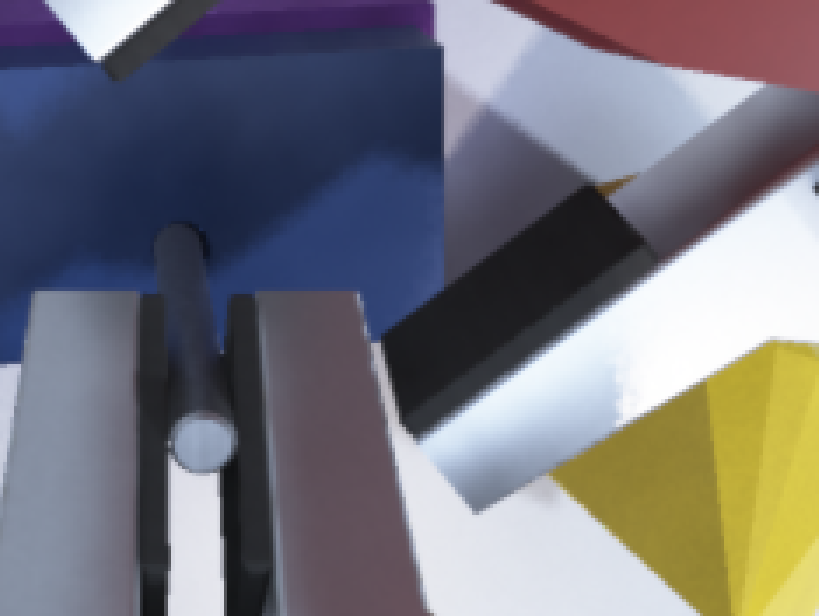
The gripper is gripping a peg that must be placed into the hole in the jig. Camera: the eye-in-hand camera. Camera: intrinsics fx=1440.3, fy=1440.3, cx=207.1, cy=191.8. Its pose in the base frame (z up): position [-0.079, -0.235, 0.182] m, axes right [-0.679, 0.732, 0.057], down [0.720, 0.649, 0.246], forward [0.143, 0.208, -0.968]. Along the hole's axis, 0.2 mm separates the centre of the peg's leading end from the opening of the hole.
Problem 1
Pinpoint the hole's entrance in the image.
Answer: (181,250)
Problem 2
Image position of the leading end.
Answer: (177,245)
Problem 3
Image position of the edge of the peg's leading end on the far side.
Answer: (180,267)
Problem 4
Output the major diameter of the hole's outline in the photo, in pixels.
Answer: 57 px
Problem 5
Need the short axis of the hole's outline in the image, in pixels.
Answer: 54 px
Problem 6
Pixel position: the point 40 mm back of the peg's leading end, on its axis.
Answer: (199,412)
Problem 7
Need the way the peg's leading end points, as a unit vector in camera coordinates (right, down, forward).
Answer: [-0.06, -0.25, 0.97]
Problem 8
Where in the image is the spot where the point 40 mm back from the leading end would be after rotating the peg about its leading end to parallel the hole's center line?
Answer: (198,408)
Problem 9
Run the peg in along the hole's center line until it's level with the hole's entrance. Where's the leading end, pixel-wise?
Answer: (177,244)
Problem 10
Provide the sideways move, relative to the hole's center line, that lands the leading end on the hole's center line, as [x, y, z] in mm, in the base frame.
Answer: [0.2, 0.7, 0.0]
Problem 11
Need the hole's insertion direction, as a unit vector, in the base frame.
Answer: [0.00, 0.00, -1.00]
